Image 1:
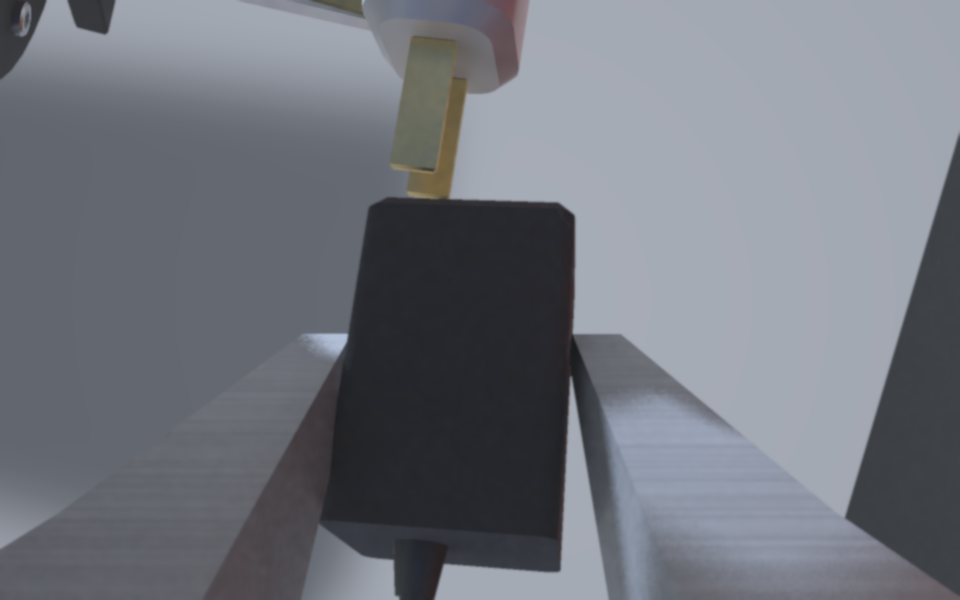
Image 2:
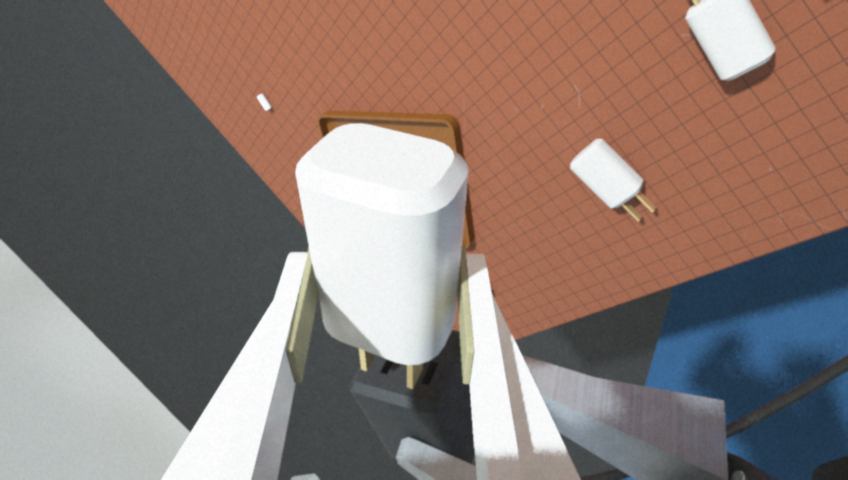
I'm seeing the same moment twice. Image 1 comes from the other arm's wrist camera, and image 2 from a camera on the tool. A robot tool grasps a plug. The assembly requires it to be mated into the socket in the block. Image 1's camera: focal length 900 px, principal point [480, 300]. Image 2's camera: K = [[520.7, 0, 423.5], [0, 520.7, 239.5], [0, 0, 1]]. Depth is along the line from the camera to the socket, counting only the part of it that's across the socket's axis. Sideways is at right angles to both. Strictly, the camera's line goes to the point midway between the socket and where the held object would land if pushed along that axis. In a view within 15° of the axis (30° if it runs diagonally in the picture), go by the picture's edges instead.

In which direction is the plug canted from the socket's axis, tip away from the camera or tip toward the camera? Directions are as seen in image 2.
Away

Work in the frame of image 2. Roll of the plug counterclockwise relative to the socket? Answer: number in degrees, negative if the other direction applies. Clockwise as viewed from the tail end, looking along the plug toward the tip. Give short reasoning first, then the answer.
Across its tip, its midline runs from [367, 360] to [417, 379]
Matched to the socket, that would run from [367, 359] to [417, 380]
So it's rolled about 1° counterclockwise
Answer: 1

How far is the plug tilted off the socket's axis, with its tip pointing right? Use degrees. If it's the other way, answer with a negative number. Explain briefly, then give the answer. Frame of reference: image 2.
Tip at [392, 369]
50 mm back along its center line: [385, 220]
If it were straight, that would be at [318, 221]
The difference has a component of 60.3 px right
At about 5.26 px/mm, that's 60.3 / 5.26 = 11.5 mm
Its tail end leans asin(11.5 / 50) = 13° that way, so its tip points left
Answer: -13

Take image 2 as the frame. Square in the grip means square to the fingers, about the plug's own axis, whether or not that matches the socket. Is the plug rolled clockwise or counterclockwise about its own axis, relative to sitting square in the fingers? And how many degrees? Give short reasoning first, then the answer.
Across its tip, its midline runs from [367, 360] to [417, 379]
Square in the fingers, that would run from [364, 369] to [420, 370]
So it's rolled about 23° clockwise
Answer: 23° clockwise

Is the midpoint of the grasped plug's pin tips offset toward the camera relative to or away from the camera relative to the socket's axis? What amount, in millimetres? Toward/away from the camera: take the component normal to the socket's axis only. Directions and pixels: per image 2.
4.0 mm toward
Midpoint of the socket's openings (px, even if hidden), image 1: [456, 233]
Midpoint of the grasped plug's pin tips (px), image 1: [420, 184]
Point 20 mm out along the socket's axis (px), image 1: [470, 112]
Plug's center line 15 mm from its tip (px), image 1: [437, 84]
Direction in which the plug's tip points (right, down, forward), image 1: [-0.15, 0.98, -0.16]
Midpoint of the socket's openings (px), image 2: [409, 367]
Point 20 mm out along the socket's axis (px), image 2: [387, 321]
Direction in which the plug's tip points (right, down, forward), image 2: [-0.01, 0.74, 0.68]
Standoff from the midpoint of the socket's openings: 7.4 mm
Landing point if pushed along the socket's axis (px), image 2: [400, 386]
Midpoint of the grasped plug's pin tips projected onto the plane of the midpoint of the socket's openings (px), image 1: [414, 231]

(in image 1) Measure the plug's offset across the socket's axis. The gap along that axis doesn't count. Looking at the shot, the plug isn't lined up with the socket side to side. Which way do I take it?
Right

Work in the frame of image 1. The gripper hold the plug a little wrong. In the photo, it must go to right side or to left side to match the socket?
Right side
